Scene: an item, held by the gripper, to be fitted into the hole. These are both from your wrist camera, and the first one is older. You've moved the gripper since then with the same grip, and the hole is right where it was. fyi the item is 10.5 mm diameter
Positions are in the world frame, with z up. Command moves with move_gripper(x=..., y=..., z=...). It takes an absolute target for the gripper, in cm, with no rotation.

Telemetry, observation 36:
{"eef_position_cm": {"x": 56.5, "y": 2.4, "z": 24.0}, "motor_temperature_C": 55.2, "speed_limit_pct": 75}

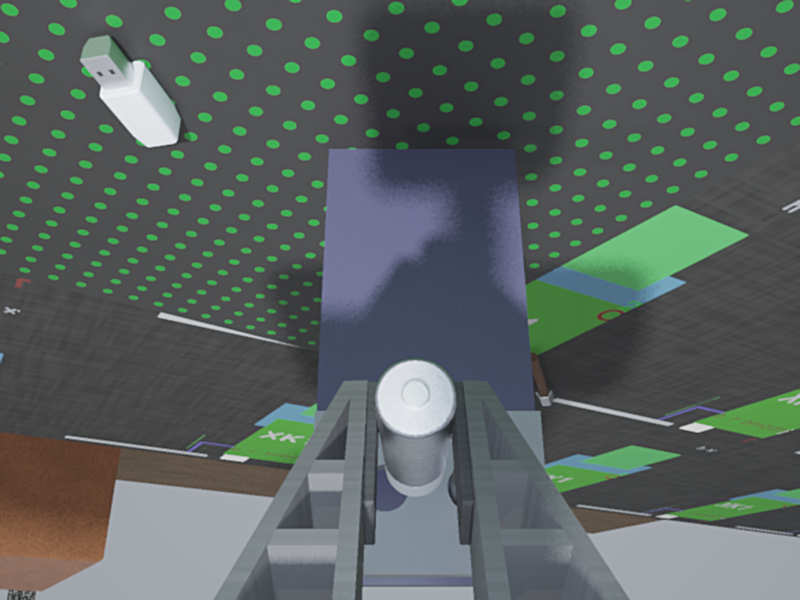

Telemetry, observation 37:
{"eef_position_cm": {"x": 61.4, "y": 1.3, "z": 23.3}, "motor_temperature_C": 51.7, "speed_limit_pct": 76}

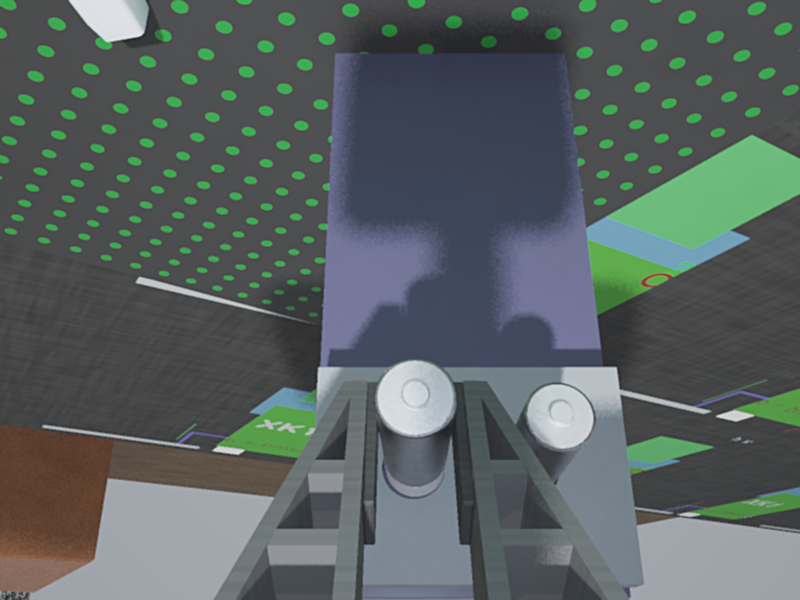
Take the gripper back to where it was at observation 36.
move_gripper(x=56.5, y=2.4, z=24.0)
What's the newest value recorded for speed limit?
76%
